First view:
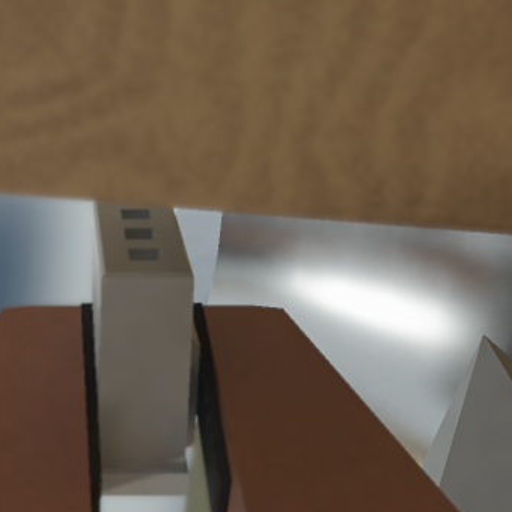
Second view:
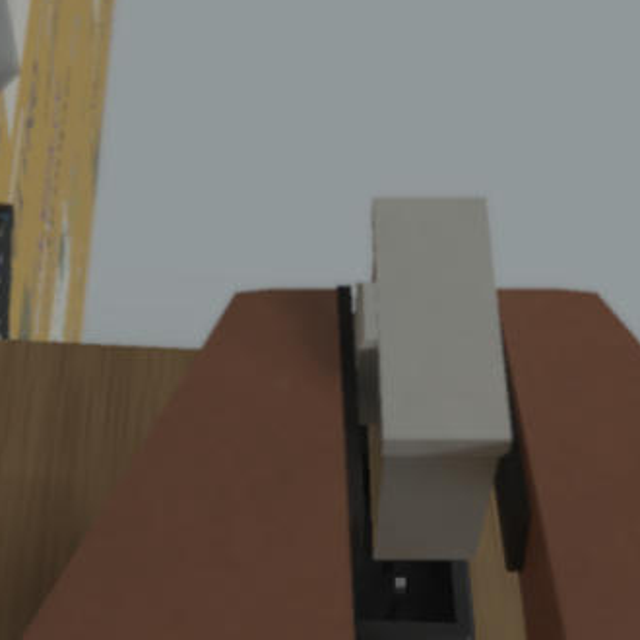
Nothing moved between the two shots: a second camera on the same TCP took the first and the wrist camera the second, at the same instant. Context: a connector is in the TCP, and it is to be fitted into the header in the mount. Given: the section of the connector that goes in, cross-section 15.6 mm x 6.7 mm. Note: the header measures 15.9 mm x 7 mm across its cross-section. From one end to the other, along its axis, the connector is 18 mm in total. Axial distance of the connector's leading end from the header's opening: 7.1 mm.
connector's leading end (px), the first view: x=139, y=233
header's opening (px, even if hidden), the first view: x=155, y=154
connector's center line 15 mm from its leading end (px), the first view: x=134, y=402
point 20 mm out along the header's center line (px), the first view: x=124, y=378
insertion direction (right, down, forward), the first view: [0.09, -0.90, -0.42]
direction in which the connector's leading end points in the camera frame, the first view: [0.00, -0.94, -0.35]
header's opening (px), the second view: x=400, y=518
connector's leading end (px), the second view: x=417, y=454
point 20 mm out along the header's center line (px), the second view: x=444, y=353
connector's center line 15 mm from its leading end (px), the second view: x=433, y=339
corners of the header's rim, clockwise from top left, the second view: x=348, y=423, x=439, y=427, x=456, y=623, x=356, y=619
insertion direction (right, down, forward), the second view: [-0.09, 0.69, 0.72]
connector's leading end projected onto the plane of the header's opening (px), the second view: x=403, y=508
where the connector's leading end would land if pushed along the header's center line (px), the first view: x=150, y=149
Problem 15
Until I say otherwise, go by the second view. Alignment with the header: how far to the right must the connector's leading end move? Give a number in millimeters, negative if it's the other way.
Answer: 0.0
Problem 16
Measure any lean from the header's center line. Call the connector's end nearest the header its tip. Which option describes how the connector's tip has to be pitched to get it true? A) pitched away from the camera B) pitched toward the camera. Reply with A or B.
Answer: B
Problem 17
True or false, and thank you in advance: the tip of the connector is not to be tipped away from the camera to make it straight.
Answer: True
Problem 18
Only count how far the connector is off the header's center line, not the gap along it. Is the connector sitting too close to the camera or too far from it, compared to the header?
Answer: Too far
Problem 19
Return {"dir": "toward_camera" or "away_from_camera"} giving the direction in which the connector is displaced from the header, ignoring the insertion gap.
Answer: {"dir": "away_from_camera"}
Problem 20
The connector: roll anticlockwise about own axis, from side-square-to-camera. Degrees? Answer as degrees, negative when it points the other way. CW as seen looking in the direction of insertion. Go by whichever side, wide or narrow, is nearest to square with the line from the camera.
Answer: 10
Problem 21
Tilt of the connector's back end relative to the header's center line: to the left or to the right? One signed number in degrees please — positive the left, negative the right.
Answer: 3
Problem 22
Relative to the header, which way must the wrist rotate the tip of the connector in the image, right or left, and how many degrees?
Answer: Left, 3 degrees
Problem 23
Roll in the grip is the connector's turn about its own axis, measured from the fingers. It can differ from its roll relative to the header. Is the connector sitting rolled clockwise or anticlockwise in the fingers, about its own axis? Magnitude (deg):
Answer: 0 degrees
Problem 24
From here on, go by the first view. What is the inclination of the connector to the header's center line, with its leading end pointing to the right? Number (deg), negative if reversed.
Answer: -6
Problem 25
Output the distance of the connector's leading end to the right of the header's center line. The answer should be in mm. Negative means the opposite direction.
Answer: -0.4
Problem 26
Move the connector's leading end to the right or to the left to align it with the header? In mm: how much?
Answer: right, 0.4 mm
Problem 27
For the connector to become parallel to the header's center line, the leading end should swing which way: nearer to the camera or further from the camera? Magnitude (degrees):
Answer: nearer, 4 degrees
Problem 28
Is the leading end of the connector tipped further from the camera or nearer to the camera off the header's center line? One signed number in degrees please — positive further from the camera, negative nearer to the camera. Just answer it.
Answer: 4
